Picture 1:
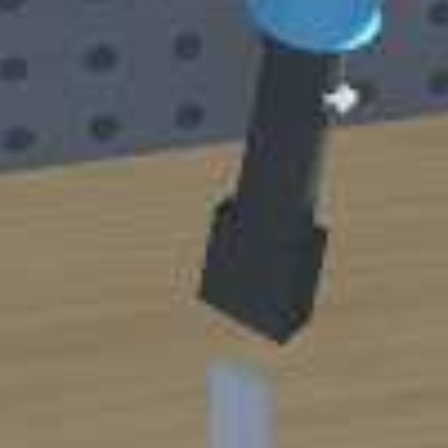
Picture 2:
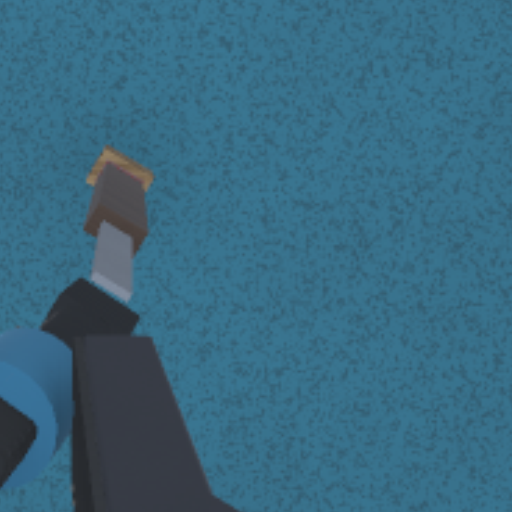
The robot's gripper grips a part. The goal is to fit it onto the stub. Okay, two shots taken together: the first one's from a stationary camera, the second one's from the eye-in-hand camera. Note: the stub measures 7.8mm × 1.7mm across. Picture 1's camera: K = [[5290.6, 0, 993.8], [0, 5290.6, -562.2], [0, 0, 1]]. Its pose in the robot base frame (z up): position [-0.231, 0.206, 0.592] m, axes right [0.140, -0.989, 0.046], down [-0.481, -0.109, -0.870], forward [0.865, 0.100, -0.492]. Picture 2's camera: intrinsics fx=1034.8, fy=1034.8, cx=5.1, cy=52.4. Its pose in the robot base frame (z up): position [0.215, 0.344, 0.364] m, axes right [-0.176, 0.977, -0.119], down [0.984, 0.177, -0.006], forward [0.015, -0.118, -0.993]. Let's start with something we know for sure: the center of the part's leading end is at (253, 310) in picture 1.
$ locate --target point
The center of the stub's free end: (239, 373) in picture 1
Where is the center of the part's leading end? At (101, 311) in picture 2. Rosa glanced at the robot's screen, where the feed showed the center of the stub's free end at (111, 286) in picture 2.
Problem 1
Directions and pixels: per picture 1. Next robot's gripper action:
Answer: Tilt the part's back end 10° left and 2° away from the camera, pivoting on its leading end. Shift the part 1.9 mm left and 2.6 mm towards the camera. Then guide it straight on.
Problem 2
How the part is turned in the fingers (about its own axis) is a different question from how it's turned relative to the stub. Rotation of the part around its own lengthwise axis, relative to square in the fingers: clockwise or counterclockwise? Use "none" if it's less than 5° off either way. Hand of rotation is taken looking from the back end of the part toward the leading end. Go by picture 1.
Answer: clockwise
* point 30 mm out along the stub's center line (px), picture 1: (233, 175)
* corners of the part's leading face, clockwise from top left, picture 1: (195, 299), (226, 273), (311, 321), (280, 347)
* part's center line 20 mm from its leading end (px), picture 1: (279, 182)
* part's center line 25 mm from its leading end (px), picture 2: (68, 346)
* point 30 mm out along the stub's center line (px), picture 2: (107, 329)
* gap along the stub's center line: 7.5 mm
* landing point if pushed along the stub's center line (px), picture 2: (102, 301)
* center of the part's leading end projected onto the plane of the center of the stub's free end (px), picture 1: (254, 359)
